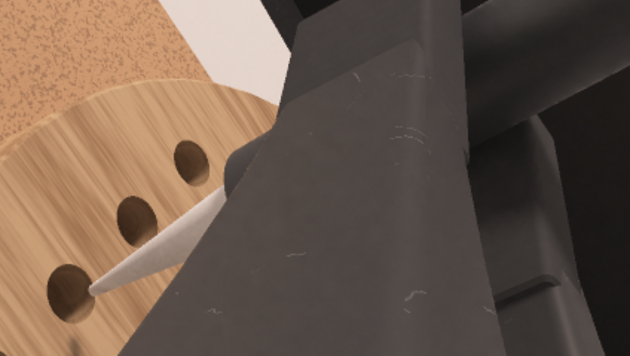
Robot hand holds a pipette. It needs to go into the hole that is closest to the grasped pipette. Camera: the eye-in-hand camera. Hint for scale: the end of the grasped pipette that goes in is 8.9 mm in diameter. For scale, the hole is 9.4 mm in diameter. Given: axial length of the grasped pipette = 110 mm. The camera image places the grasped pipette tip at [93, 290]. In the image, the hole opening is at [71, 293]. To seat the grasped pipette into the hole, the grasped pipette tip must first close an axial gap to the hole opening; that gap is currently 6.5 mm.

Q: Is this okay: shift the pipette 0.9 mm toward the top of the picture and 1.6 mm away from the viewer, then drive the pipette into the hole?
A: Not yet. Tilt the pipette's back end 5 degrees toward the bottom of the picture and 2 degrees toward the viewer, pivoting on its leading end. Then make that move, and push it straight in.
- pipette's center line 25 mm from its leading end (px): [209, 226]
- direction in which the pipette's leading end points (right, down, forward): [-0.77, 0.48, 0.42]
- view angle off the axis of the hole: 42 degrees
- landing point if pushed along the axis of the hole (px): [65, 302]
